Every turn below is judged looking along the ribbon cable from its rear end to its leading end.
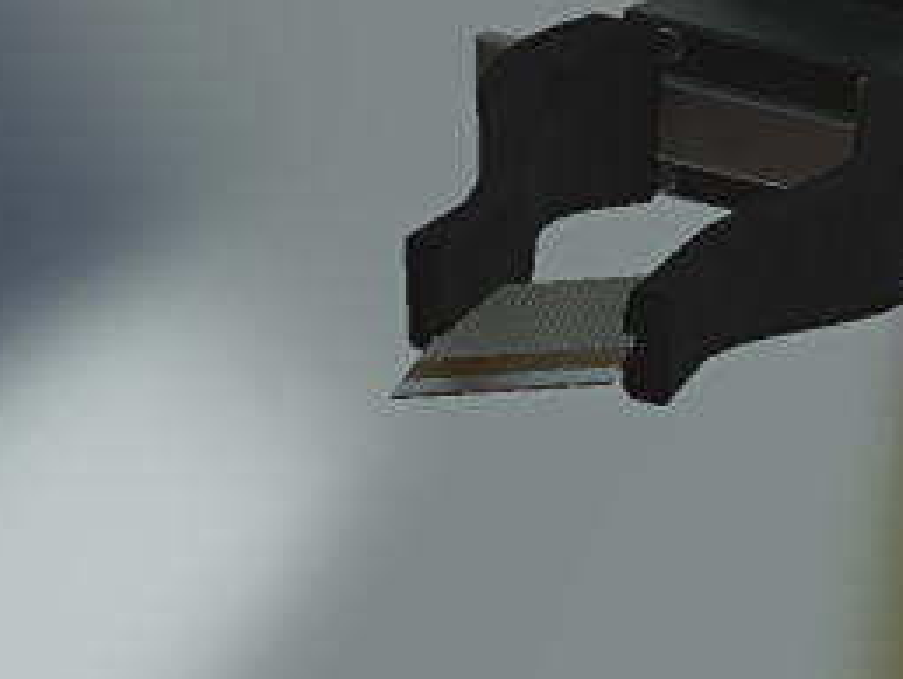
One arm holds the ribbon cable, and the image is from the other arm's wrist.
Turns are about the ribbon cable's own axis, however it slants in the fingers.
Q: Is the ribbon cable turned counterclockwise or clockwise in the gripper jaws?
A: clockwise

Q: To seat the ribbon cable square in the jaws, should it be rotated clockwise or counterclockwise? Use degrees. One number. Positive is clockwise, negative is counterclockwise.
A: -14

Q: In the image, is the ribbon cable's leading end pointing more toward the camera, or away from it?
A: toward
